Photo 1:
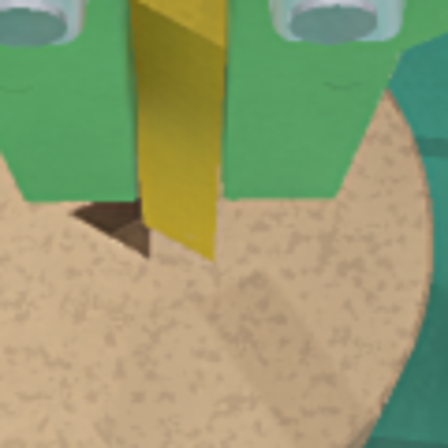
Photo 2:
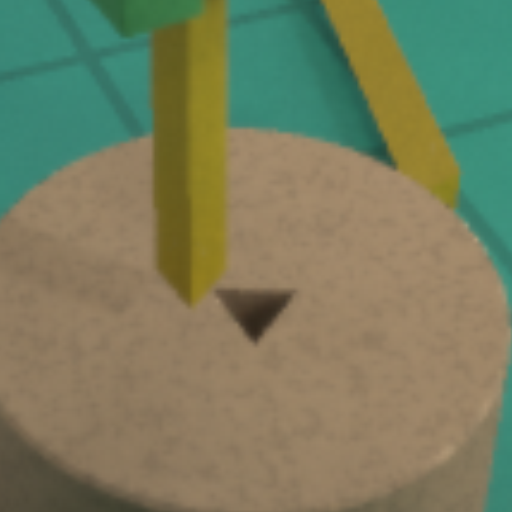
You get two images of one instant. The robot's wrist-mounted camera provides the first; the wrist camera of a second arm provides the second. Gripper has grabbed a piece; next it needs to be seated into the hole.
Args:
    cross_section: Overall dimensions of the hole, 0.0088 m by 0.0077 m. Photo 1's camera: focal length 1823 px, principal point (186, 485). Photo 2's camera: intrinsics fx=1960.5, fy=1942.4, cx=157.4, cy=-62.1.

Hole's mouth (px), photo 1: (124, 213)
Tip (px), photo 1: (190, 223)
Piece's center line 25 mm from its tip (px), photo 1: (189, 147)
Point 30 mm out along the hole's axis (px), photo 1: (111, 92)
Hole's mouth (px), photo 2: (254, 307)
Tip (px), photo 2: (191, 282)
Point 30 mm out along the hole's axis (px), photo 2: (267, 81)
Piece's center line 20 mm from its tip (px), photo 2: (189, 124)
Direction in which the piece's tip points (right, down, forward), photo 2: [0.02, 0.86, 0.51]
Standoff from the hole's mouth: 4.3 mm
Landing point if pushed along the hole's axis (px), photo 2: (190, 312)
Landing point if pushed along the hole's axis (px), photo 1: (190, 237)
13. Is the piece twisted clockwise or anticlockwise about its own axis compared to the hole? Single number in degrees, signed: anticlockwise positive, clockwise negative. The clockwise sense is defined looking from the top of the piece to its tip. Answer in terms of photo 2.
1
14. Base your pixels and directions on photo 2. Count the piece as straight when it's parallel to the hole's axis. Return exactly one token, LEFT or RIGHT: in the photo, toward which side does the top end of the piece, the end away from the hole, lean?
LEFT
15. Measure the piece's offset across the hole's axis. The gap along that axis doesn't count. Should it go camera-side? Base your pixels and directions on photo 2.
No.
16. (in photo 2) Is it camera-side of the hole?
Yes.
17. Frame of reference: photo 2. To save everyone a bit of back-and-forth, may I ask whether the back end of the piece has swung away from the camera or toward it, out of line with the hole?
Away
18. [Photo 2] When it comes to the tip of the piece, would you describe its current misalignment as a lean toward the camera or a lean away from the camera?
Toward
